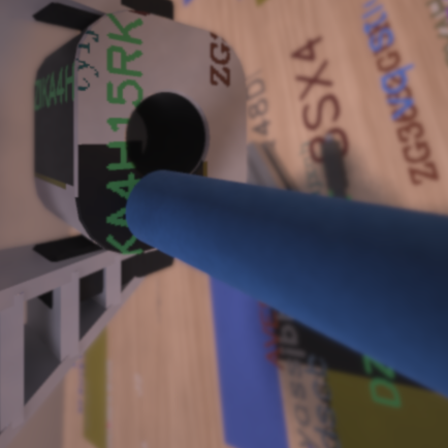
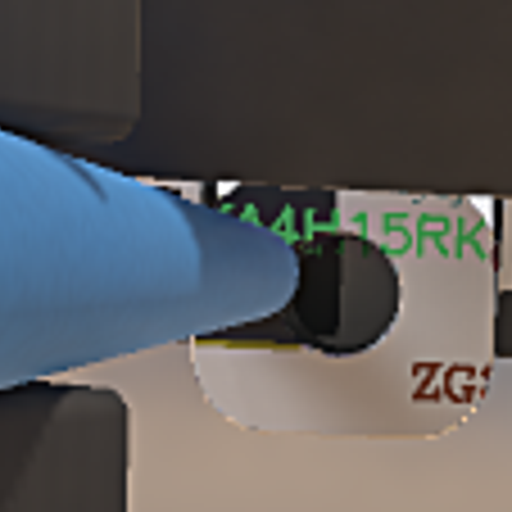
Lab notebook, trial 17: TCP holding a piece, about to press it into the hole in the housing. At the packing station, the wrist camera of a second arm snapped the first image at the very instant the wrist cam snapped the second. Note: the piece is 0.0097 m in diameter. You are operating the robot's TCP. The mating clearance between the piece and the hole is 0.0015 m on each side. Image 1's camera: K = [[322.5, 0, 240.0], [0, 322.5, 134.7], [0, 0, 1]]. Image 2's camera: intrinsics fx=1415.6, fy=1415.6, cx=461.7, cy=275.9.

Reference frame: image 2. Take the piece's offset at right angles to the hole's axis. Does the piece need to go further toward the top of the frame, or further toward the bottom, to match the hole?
Further toward the bottom
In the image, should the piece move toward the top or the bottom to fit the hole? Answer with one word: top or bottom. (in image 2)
bottom
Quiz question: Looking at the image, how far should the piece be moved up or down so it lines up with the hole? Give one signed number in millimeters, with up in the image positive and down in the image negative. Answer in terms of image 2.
-2.3 mm
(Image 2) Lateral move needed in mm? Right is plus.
9.1 mm
